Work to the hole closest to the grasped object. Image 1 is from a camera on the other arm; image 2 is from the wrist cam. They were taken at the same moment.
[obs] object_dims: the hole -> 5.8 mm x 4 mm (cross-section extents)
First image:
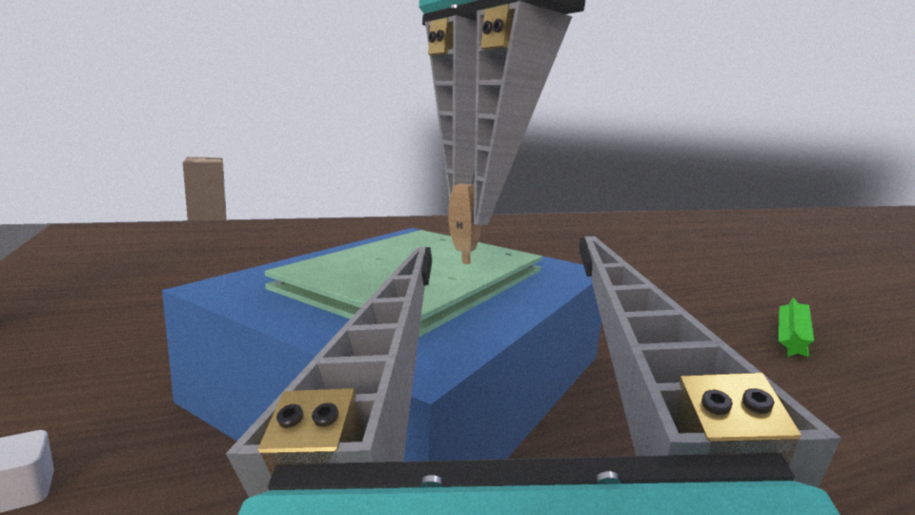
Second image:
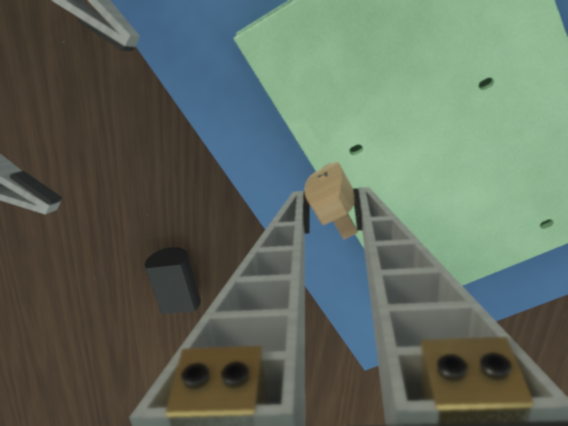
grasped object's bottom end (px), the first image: (466, 263)
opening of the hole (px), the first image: (452, 278)
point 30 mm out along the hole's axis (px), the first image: (455, 227)
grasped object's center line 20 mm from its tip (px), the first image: (465, 228)
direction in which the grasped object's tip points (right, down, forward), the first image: [0.04, 0.94, 0.34]
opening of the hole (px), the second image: (356, 149)
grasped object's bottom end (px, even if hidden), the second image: (328, 167)
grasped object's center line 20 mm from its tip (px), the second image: (329, 185)
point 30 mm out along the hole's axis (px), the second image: (361, 184)
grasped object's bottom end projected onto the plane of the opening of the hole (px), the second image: (327, 154)
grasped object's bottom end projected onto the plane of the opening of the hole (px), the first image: (464, 284)

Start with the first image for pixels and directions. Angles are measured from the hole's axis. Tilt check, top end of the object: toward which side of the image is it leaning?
Left

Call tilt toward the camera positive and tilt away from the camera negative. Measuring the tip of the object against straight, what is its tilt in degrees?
-3.9°

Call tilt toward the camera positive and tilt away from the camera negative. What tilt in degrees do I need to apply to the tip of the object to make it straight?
+3.9°

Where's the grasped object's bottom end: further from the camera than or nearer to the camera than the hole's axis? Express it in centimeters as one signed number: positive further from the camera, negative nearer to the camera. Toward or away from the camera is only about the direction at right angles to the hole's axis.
-0.9

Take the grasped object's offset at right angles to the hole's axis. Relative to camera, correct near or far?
Far

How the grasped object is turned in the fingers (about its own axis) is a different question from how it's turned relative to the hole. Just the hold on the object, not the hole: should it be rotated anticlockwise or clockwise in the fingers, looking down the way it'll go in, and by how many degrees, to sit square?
Clockwise, 24.3°

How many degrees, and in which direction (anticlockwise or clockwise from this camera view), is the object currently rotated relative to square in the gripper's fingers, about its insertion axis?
24.3°, anticlockwise

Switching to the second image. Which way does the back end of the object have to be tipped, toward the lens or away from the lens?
Away from the lens
